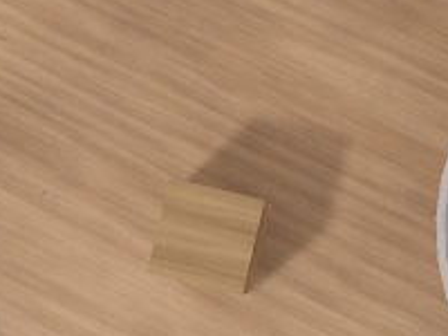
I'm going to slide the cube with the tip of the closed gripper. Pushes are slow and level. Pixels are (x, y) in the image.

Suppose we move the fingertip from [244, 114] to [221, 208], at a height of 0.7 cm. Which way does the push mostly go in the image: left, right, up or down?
down

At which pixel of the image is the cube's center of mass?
[211, 237]

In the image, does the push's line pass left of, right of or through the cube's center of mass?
Through it

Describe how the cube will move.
It slides along with almost no turn.
